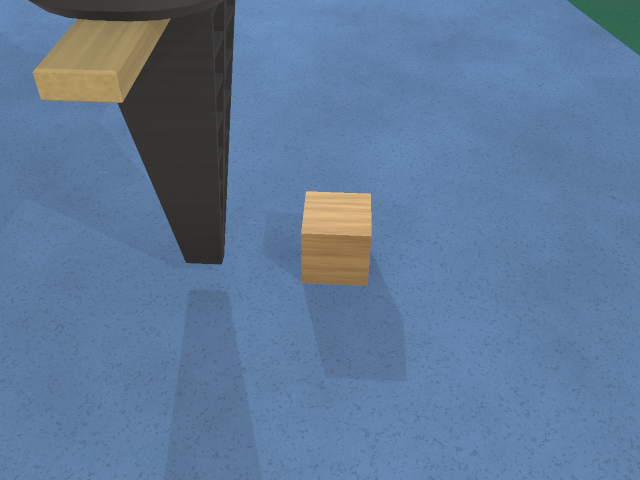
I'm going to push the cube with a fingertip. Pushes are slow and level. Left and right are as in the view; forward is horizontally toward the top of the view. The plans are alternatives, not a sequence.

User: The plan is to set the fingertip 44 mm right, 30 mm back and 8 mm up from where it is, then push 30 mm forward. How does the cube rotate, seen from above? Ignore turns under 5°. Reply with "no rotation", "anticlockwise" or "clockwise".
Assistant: no rotation

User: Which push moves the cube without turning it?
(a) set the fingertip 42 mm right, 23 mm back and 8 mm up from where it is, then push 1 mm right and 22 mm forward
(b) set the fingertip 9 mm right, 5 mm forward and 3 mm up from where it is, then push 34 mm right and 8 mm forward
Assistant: (a)

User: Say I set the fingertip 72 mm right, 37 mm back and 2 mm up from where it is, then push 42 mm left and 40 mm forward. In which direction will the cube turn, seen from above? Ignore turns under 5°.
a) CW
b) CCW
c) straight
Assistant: a
